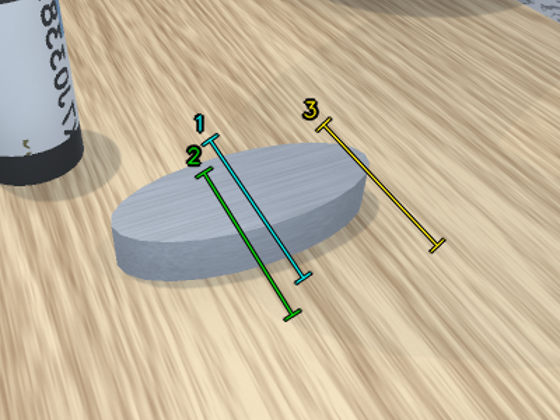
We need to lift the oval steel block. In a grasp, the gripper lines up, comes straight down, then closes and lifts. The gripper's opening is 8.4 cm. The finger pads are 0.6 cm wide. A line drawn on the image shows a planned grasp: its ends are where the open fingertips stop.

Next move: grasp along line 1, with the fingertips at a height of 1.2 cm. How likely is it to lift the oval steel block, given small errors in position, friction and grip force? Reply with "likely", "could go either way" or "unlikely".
likely
